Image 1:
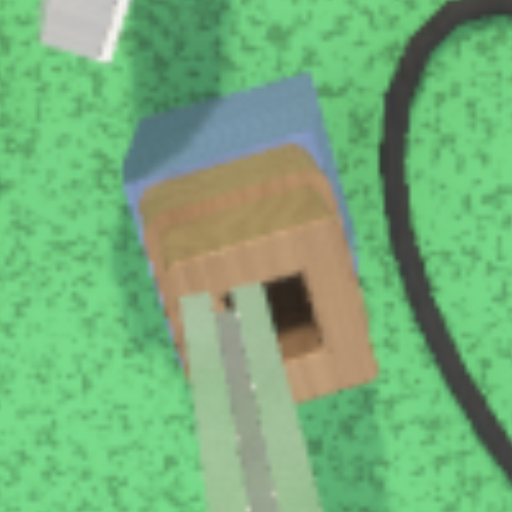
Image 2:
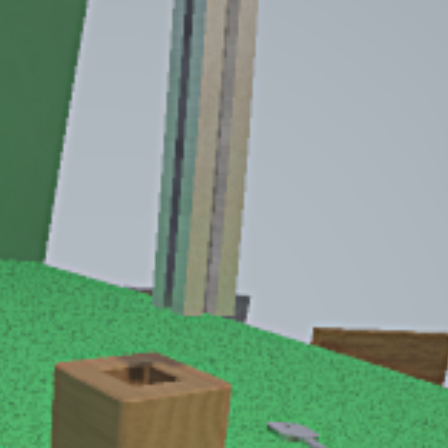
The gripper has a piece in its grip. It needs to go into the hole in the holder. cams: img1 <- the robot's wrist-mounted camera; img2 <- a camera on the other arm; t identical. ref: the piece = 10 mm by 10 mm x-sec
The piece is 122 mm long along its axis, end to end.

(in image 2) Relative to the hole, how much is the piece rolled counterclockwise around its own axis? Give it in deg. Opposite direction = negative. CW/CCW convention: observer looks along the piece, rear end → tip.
-6
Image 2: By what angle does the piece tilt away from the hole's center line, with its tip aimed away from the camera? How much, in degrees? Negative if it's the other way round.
-3
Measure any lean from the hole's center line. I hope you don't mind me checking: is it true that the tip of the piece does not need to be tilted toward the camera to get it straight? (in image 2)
Yes
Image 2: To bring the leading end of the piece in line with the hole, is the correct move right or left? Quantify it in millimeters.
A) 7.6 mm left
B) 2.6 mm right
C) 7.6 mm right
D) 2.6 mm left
A
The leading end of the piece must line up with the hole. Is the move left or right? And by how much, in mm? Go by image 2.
Left, 7.6 mm
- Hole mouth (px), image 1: (274,324)
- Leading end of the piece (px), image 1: (227,328)
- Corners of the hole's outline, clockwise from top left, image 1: (222,298), (303,273), (325,350), (245,374)
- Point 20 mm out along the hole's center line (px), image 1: (292,370)
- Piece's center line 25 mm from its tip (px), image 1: (242,401)
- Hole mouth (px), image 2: (142,373)
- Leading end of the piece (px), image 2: (192,310)
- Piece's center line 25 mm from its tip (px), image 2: (204,160)
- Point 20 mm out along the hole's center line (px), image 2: (150,257)
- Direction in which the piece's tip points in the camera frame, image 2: [-0.07, 0.97, 0.24]
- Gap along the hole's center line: 11.7 mm
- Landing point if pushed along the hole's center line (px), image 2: (186,377)
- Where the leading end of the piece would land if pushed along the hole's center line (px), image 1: (220,302)
